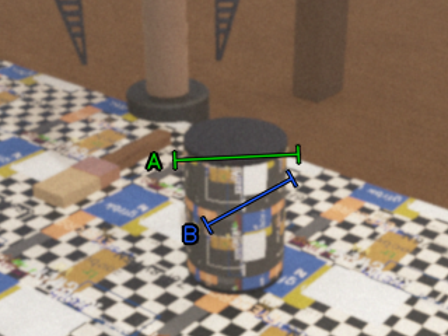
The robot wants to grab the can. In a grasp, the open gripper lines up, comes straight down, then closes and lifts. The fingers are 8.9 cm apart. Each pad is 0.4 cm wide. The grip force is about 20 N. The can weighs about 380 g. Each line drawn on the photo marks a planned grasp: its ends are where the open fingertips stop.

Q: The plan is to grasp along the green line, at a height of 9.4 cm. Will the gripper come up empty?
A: No.
